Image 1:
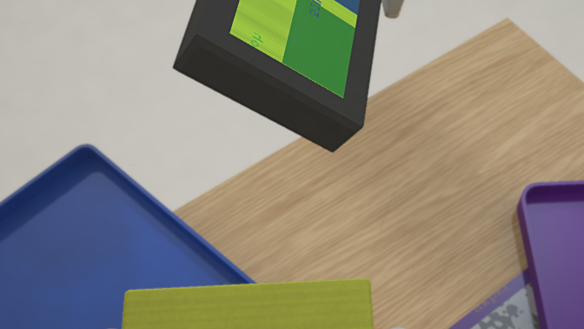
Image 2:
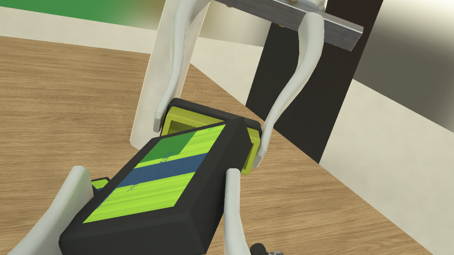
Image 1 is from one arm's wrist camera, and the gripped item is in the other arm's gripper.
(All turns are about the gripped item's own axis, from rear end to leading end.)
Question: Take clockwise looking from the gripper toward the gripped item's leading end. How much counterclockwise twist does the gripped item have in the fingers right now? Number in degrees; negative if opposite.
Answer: 18.2
